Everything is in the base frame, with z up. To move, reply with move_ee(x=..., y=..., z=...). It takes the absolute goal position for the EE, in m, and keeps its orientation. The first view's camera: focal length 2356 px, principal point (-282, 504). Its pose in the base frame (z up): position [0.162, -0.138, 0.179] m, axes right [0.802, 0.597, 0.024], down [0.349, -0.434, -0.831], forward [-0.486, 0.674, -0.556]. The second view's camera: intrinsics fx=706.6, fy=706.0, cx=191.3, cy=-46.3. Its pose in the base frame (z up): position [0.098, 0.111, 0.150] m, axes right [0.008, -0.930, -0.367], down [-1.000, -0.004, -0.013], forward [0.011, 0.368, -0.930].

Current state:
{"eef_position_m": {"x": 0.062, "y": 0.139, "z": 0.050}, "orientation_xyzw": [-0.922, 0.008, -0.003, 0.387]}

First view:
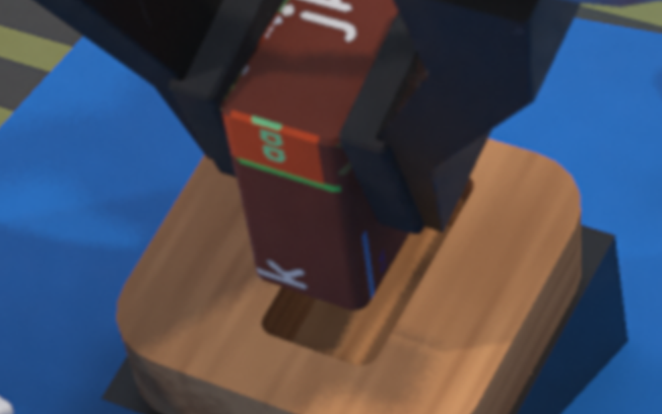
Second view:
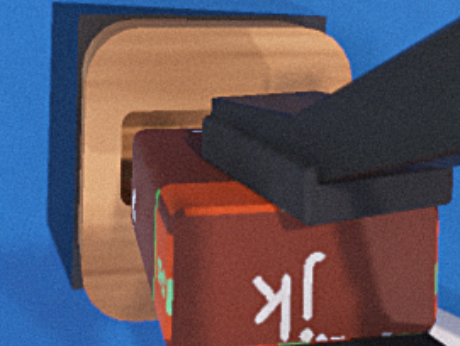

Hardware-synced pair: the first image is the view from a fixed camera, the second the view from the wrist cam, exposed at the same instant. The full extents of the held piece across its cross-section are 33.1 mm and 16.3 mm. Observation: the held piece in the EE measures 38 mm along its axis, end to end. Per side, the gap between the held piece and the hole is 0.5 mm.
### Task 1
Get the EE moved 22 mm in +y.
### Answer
move_ee(x=0.062, y=0.161, z=0.050)
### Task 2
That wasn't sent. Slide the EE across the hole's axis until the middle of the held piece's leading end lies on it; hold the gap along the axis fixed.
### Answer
move_ee(x=0.062, y=0.139, z=0.050)
